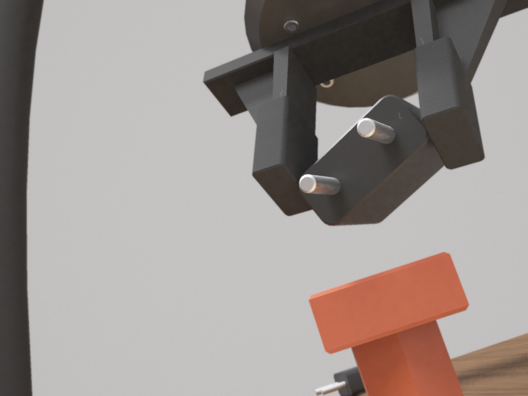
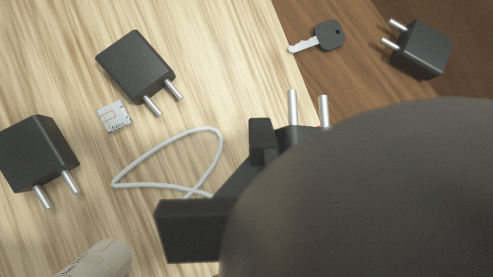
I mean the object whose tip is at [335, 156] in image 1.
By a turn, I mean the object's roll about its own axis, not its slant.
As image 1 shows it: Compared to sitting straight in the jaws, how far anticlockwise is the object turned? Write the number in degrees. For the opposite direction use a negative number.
+26.2
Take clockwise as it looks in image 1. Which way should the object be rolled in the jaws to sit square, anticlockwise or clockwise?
Clockwise
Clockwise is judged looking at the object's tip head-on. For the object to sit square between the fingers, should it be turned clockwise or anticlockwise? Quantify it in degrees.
26.2° clockwise
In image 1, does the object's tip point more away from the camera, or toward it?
Toward
